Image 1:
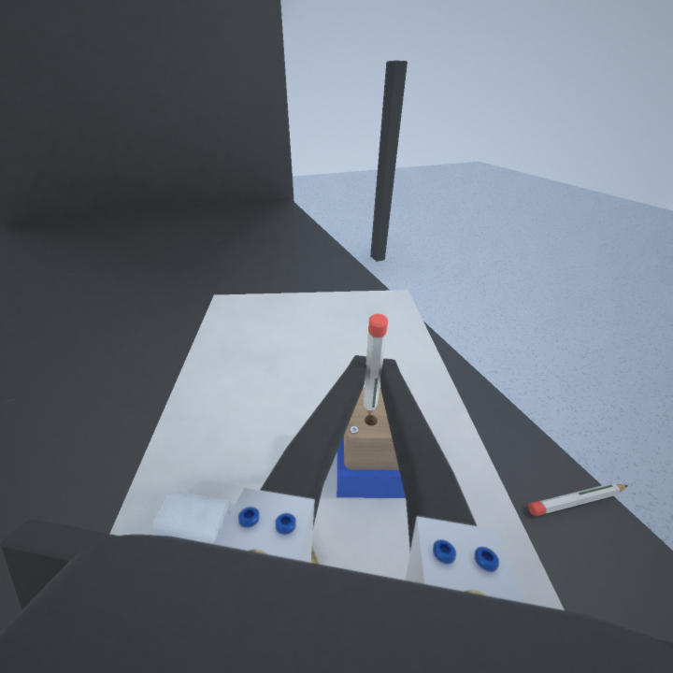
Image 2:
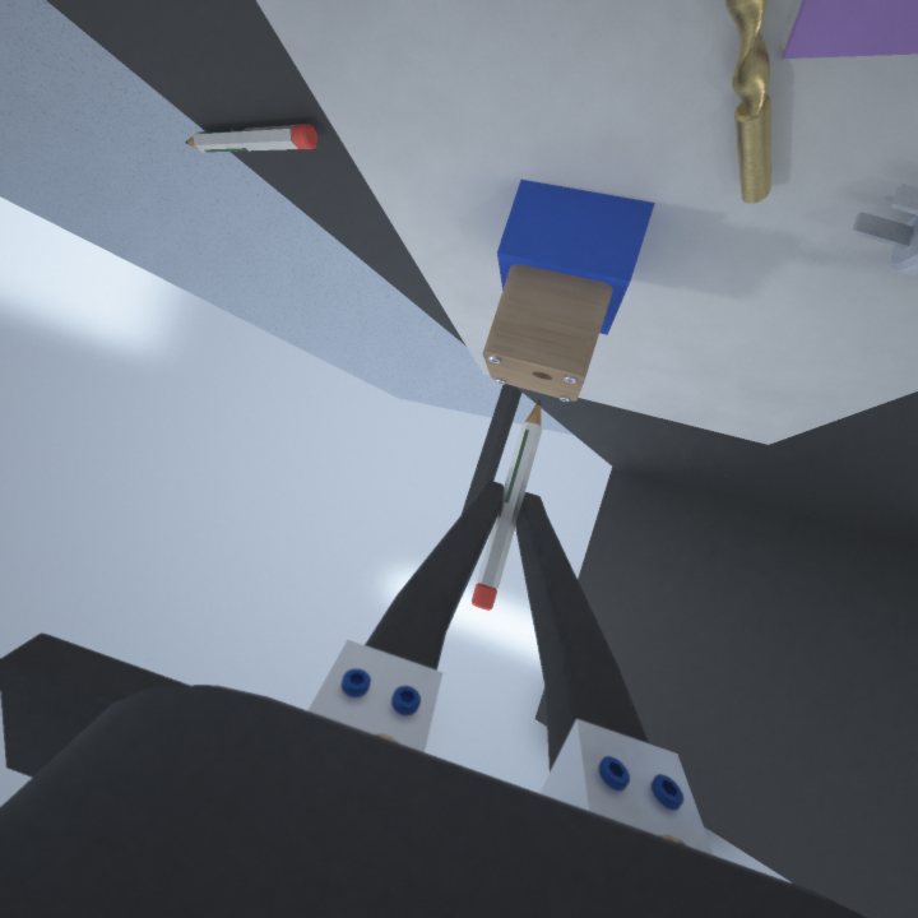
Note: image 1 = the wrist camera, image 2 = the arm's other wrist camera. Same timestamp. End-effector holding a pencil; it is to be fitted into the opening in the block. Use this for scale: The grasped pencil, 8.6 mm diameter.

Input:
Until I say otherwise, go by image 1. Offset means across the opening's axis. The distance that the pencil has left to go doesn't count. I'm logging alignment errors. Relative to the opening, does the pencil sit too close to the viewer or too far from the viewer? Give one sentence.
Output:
It sits too close to the viewer.
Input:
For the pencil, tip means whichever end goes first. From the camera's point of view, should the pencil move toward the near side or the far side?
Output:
Toward the far side.
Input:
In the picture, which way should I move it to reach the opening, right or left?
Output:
right
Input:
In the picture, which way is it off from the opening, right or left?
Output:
left
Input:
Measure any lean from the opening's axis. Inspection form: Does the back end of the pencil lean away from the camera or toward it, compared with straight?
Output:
The back end leans 9.5° toward the camera.
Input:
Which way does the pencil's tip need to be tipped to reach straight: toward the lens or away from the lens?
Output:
Toward the lens, by 9.5°.
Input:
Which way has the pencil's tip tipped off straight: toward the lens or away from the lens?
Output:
Away from the lens, by 9.5°.
